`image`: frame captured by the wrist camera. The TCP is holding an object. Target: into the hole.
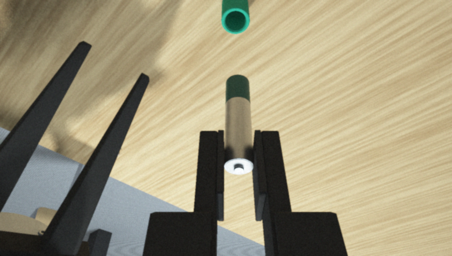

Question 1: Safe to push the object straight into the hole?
No. Move the object 1 mm to the near side. Then slide it straight in.
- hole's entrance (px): (235, 21)
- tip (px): (237, 83)
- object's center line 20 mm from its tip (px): (238, 116)
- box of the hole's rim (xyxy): [225, 11, 246, 31]
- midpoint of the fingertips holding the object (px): (238, 146)
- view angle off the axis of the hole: 29°
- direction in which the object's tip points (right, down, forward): [0.01, -0.77, 0.64]
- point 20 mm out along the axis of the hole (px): (236, 41)
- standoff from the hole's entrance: 53 mm
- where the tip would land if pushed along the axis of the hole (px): (235, 22)
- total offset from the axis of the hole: 1 mm
